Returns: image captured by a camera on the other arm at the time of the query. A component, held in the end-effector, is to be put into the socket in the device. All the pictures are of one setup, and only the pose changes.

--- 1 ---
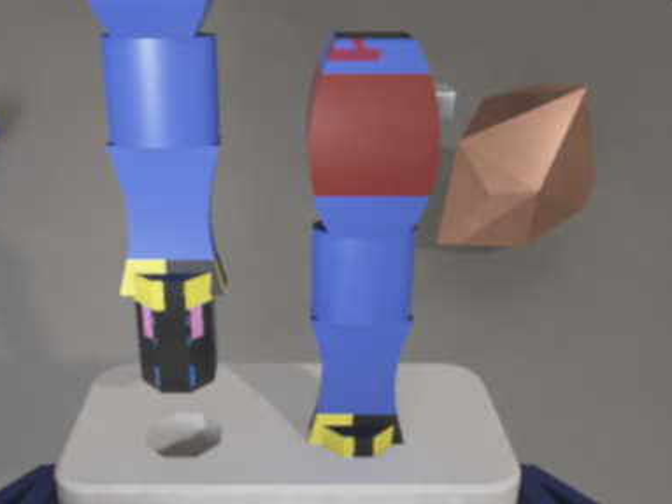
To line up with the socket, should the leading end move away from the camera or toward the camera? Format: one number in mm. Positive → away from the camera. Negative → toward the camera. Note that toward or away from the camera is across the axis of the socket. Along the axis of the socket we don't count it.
0.0
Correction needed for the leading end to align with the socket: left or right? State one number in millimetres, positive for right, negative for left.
0.0
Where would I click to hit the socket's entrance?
[184, 434]
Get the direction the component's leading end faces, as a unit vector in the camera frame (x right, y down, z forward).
[0.00, 0.91, 0.41]

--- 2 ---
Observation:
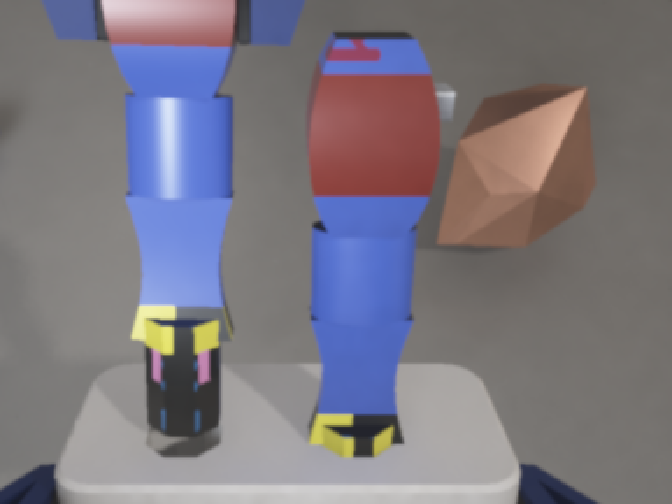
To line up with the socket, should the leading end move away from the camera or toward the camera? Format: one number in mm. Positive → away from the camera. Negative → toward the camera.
+0.2
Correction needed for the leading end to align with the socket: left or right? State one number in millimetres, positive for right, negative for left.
-0.2
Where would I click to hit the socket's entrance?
[184, 434]
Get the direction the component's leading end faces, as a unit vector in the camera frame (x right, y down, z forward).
[-0.03, 0.95, 0.32]

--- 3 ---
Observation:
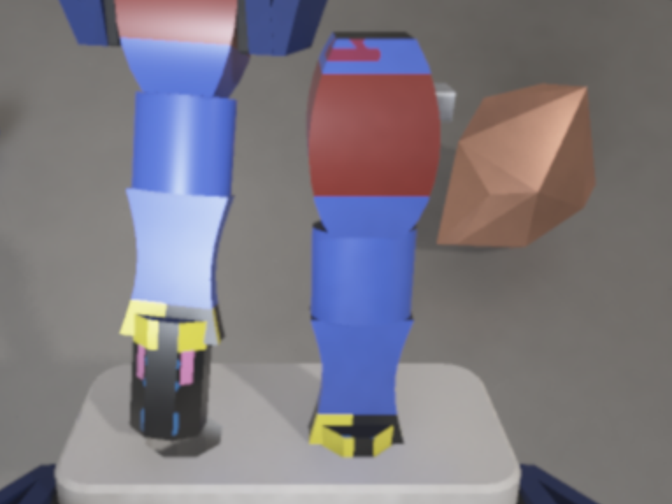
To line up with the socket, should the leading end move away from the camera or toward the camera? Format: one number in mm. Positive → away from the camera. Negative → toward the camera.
+1.8
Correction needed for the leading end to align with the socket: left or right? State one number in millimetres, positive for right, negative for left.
+2.2
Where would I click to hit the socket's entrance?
[184, 434]
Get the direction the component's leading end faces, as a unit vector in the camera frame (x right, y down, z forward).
[-0.08, 0.98, 0.19]

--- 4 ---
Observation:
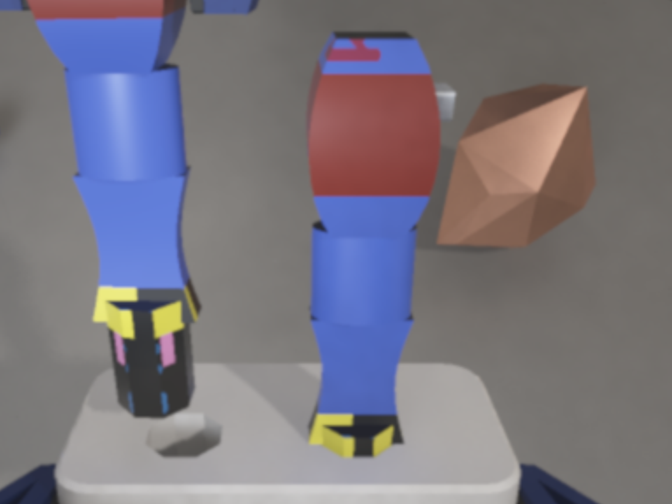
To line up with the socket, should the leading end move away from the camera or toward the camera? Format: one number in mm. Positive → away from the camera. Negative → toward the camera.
+0.1
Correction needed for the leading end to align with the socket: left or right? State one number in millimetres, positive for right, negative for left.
+3.4
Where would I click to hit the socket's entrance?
[184, 434]
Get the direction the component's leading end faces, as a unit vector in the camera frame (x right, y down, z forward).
[0.02, 0.91, 0.42]

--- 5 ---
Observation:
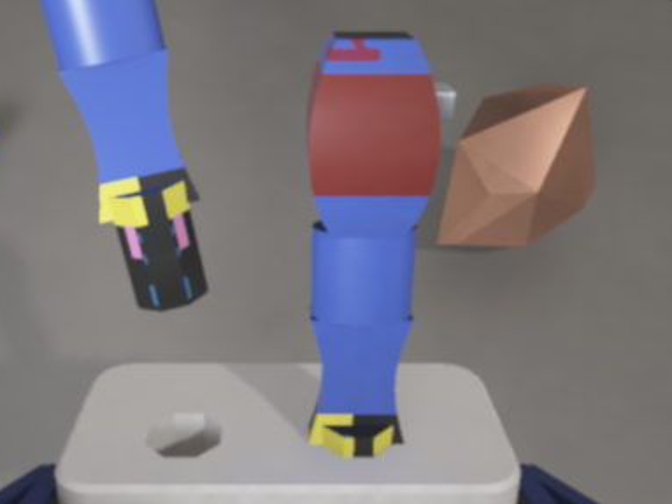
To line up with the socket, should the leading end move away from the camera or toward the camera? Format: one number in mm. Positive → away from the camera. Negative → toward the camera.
-6.1
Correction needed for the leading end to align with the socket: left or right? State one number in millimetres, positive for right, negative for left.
+0.3
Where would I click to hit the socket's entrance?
[184, 434]
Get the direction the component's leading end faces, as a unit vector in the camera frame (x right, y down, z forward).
[0.17, 0.91, 0.39]

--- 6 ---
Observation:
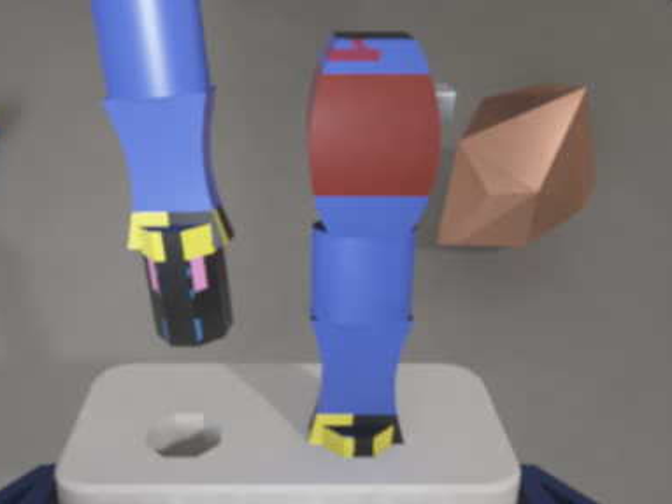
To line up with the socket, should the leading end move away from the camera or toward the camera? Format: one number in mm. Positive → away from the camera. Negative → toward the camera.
-2.9
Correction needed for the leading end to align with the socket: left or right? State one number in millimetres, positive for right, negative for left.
-2.5
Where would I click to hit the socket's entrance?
[184, 434]
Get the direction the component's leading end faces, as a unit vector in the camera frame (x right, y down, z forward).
[0.09, 0.92, 0.37]

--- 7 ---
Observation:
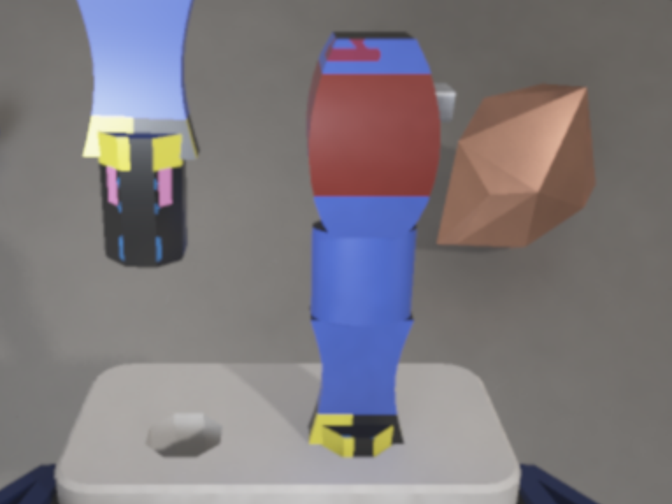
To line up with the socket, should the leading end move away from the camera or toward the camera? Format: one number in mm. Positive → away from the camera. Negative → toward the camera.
-1.1
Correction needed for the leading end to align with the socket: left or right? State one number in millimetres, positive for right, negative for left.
+3.2
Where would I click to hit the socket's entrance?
[184, 434]
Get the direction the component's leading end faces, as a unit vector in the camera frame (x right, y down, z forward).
[-0.04, 0.91, 0.40]

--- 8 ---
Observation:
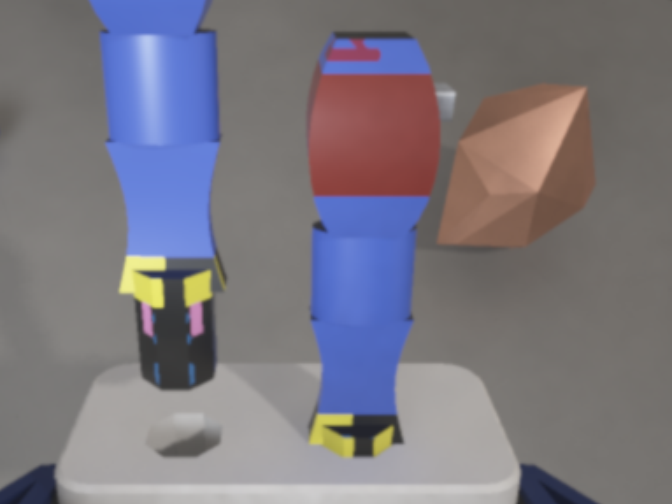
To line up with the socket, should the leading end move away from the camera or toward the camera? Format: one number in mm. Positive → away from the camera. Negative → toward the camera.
0.0
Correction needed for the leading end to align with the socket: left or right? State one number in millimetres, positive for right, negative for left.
0.0
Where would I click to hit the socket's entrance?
[184, 434]
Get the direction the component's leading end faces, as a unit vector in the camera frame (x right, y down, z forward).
[0.00, 0.91, 0.41]
